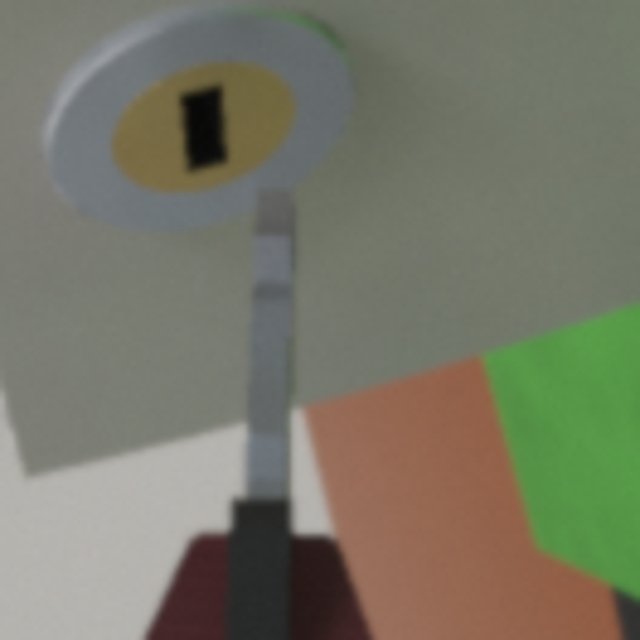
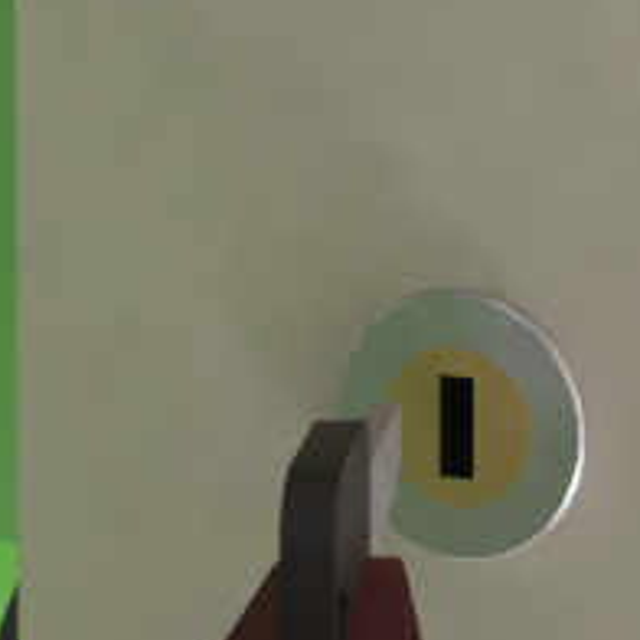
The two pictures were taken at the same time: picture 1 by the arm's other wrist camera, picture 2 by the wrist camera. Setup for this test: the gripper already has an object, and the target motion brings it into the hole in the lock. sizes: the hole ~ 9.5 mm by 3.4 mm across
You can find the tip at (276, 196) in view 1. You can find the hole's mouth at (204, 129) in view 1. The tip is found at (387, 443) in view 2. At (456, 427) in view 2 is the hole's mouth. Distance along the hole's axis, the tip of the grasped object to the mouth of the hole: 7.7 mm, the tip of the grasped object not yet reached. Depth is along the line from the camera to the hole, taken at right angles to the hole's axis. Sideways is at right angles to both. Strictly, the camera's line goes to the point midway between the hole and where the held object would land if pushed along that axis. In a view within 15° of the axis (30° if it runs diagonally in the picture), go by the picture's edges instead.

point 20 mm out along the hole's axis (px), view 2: (358, 506)
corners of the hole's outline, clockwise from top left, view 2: (439, 374), (472, 377), (473, 480), (440, 476)

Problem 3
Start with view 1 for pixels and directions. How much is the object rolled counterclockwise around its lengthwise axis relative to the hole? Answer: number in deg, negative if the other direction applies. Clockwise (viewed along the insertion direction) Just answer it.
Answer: 1

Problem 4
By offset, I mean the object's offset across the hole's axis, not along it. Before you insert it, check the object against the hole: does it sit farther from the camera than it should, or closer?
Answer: Farther

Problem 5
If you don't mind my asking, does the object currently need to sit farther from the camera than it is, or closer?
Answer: closer
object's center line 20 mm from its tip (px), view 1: (269, 428)
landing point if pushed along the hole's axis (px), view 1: (245, 125)

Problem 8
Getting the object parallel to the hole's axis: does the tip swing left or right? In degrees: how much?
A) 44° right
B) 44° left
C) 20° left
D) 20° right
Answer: C

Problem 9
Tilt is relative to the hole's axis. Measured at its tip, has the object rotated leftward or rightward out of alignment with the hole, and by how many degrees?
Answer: Rightward, 20°

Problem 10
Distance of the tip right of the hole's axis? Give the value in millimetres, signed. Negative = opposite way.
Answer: 3.1

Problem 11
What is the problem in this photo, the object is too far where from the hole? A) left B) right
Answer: B
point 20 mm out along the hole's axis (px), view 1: (284, 326)
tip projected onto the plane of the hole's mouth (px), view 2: (423, 415)
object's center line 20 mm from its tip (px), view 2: (359, 509)
